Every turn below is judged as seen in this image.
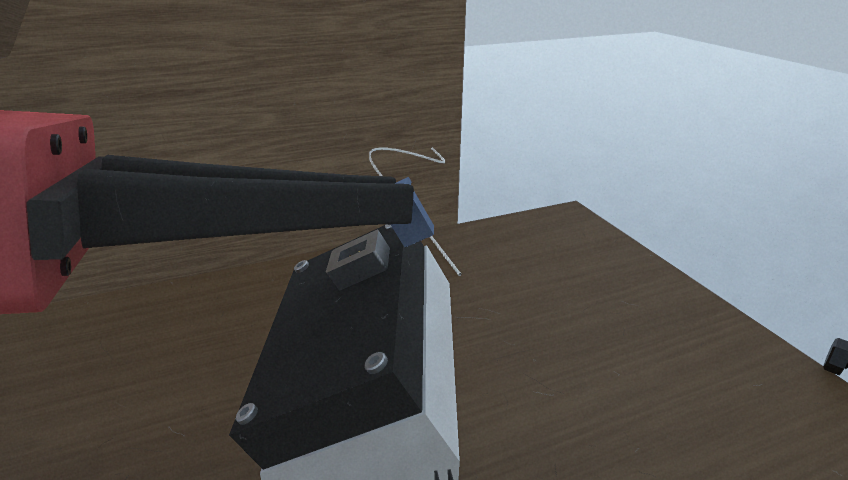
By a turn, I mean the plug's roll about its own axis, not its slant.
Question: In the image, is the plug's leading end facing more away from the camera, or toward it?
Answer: Away
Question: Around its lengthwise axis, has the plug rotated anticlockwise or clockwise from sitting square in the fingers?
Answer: Clockwise
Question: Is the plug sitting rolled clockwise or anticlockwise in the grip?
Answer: Clockwise
